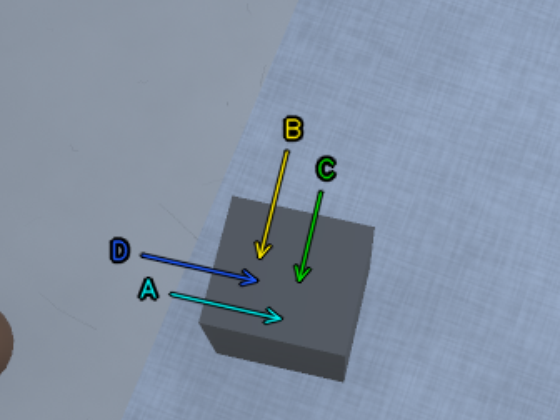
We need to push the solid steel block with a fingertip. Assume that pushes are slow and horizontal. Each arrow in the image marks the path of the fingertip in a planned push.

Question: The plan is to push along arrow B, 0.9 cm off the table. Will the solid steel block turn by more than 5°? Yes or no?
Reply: Yes
